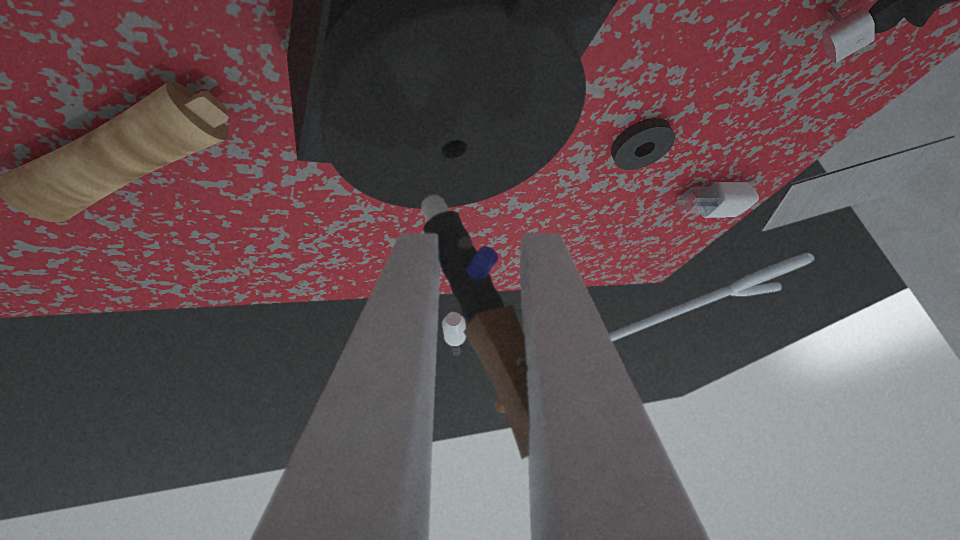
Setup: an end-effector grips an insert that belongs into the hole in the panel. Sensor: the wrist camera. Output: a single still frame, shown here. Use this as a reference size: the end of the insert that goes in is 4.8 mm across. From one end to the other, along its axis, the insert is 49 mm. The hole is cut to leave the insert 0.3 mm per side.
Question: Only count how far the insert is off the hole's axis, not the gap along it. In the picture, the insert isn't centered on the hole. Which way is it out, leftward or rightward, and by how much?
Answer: Leftward, 7 mm
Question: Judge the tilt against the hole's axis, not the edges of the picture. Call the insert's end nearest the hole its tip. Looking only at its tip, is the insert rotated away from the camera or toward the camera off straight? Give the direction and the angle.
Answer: Toward the camera, 3°
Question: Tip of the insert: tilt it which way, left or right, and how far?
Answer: 10° to the right
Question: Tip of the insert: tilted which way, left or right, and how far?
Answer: 10° to the left
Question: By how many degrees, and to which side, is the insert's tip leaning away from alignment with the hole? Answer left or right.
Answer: 10 degrees, left
